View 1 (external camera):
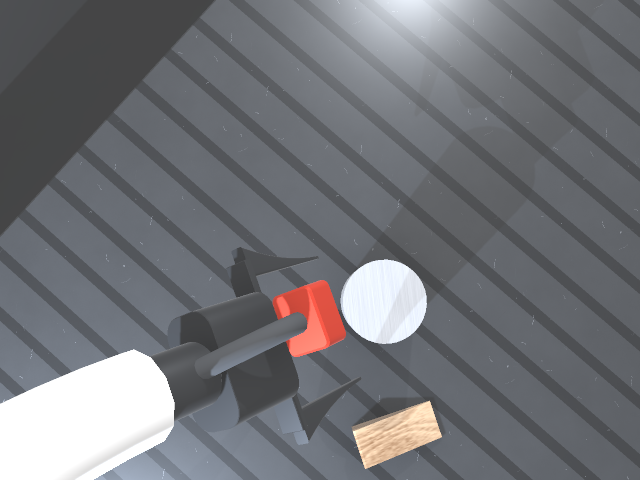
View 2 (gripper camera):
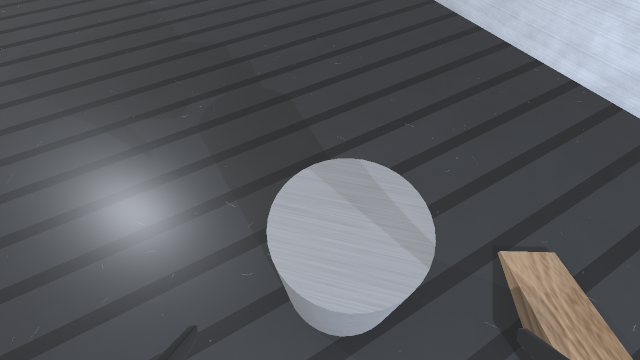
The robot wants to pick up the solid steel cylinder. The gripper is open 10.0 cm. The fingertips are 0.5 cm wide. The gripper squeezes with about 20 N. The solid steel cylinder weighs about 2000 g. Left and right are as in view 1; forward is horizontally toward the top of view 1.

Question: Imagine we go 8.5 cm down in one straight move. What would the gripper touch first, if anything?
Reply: The table
